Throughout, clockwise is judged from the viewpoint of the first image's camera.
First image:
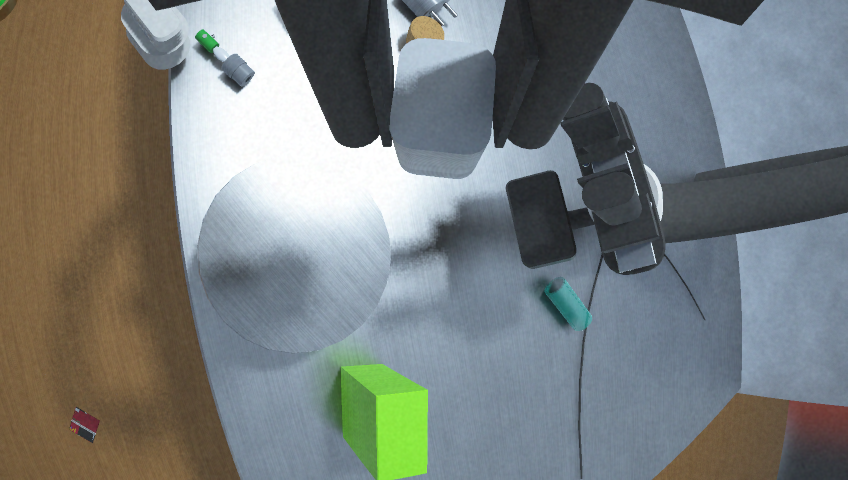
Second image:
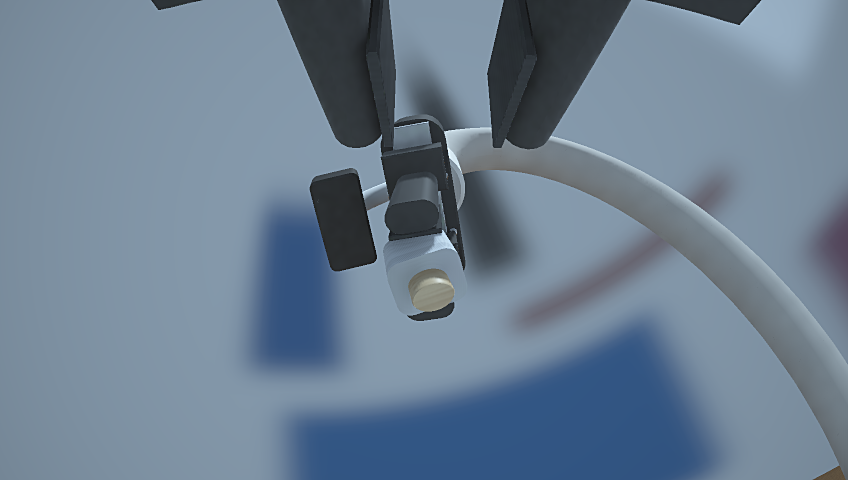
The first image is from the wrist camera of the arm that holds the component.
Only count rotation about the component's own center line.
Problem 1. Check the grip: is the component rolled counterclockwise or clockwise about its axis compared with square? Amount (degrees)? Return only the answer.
6° clockwise

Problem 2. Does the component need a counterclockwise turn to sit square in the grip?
Yes

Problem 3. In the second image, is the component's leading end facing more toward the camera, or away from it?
Toward
